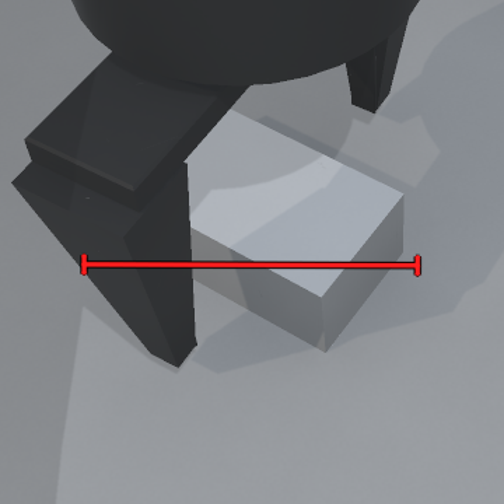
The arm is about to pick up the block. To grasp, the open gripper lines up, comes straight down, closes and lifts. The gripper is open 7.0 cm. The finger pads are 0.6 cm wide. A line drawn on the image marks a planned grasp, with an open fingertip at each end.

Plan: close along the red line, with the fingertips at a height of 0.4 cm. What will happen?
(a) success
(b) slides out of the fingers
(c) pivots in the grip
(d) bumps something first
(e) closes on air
b
